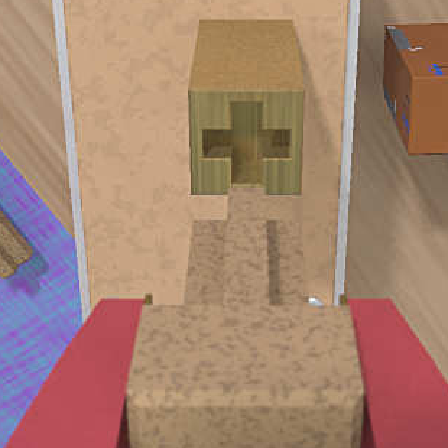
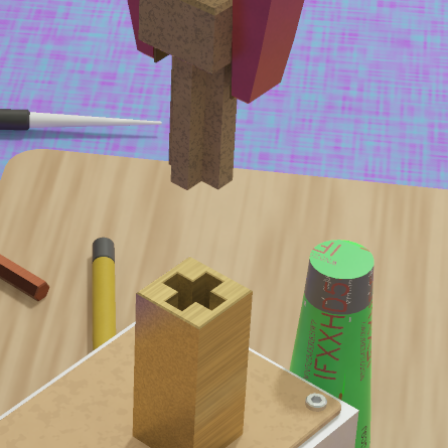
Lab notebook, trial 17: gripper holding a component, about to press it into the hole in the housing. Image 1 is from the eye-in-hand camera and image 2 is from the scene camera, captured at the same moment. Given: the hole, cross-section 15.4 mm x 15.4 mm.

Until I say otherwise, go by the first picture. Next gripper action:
It's lined up and straight, so push it straight in.
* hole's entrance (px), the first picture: (246, 144)
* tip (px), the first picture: (246, 233)
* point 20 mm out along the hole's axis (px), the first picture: (246, 191)
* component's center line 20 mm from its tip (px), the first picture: (246, 306)
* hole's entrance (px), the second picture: (194, 290)
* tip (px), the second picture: (200, 174)
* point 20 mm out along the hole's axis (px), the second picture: (197, 225)
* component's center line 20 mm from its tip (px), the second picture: (203, 102)
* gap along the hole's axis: 34.8 mm
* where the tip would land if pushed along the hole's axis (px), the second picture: (194, 290)
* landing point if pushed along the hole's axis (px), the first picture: (246, 143)
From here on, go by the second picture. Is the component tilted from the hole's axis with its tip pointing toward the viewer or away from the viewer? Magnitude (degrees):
0.2° toward
